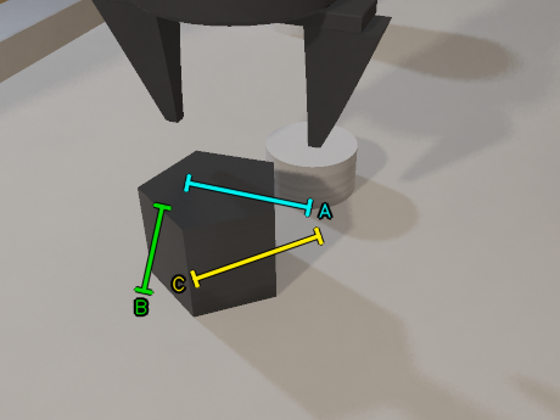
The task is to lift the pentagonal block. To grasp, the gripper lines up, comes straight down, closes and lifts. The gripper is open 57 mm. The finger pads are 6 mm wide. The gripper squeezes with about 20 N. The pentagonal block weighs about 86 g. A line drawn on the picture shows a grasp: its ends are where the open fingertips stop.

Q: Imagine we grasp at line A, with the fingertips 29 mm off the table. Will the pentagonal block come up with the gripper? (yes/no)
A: yes
